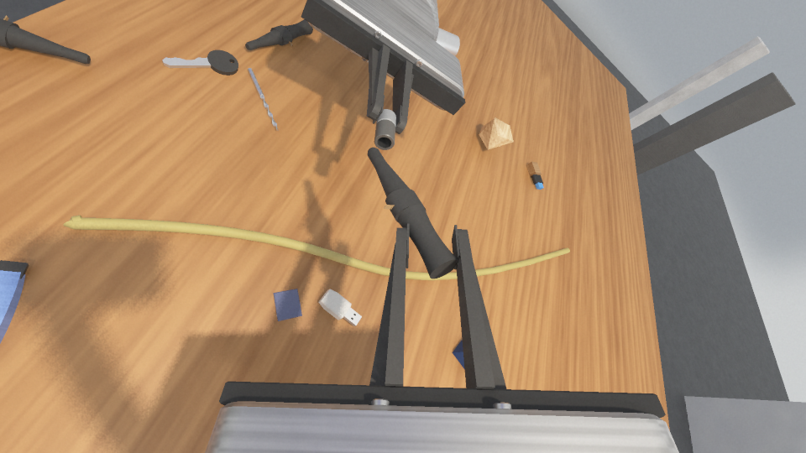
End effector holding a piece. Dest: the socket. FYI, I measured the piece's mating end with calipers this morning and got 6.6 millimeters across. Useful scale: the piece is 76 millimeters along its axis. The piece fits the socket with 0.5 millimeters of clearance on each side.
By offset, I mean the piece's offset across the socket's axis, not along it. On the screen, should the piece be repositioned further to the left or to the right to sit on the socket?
It should be repositioned further to the right.

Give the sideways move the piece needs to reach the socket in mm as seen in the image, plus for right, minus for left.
+6 mm

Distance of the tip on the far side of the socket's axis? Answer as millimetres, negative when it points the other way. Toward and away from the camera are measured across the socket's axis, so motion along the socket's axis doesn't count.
-4

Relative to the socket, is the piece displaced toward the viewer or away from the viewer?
Toward the viewer

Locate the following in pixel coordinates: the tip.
(372, 151)

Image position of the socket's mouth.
(384, 142)

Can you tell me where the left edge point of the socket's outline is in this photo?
(377, 141)

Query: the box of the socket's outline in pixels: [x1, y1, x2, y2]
[377, 137, 391, 147]

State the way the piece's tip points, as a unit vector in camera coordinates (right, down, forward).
[-0.44, -0.76, 0.49]

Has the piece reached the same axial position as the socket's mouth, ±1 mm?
no

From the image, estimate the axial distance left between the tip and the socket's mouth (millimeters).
13 mm

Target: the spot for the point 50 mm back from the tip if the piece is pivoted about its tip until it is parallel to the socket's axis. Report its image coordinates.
(362, 229)

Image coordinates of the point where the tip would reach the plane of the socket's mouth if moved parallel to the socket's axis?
(373, 135)
